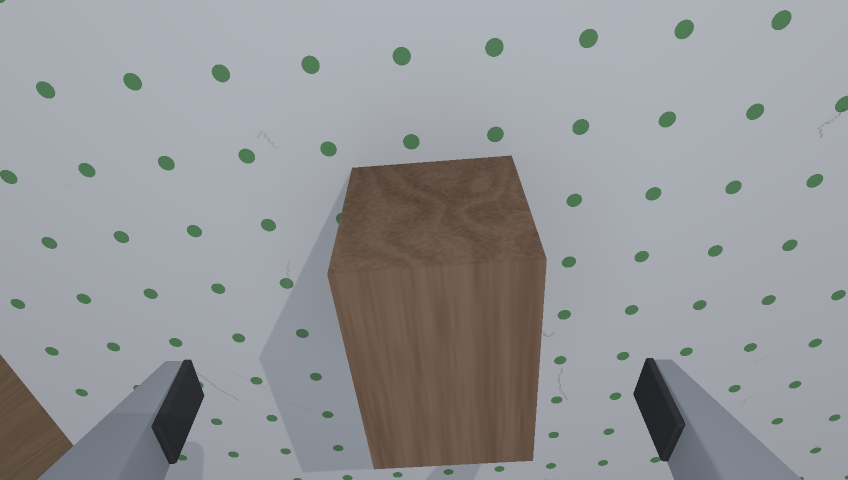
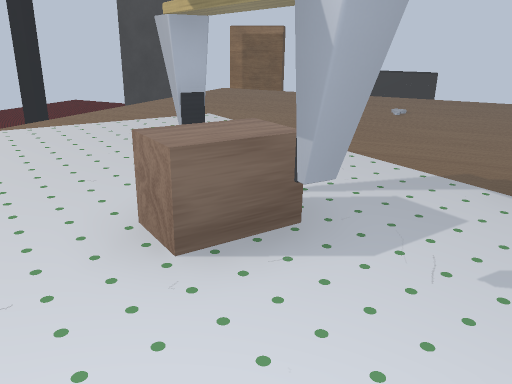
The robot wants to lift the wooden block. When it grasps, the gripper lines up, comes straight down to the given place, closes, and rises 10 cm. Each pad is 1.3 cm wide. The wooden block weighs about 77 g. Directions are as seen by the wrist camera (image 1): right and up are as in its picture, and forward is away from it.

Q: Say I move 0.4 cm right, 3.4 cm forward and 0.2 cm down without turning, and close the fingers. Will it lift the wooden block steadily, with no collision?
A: Yes.

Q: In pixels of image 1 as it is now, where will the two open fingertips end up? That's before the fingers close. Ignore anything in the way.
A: [260, 354] and [606, 353]

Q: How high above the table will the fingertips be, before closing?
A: 1.1 cm

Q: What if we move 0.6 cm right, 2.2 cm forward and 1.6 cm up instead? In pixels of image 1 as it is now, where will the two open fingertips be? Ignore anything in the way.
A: [252, 301] and [626, 300]

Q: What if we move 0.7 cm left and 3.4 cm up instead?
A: [168, 239] and [608, 239]

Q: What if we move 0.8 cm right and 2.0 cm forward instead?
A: [256, 358] and [635, 357]
